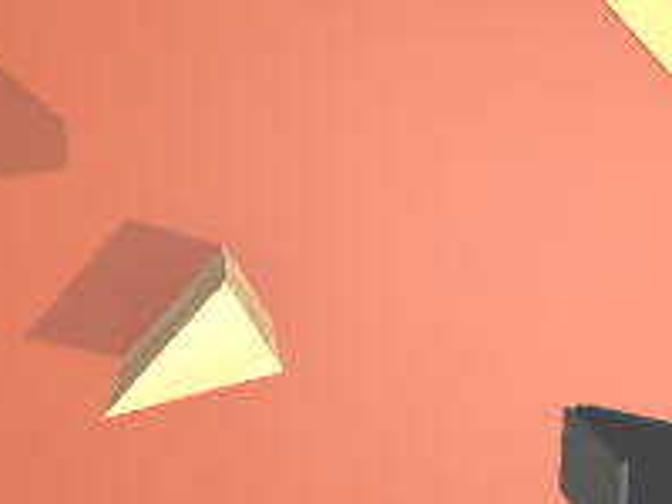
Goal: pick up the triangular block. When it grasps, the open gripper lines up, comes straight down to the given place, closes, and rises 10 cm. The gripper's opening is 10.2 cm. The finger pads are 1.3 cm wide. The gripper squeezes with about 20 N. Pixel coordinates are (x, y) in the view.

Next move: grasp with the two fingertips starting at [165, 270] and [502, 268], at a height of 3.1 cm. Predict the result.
A finger catches its edge, and pushes it aside.
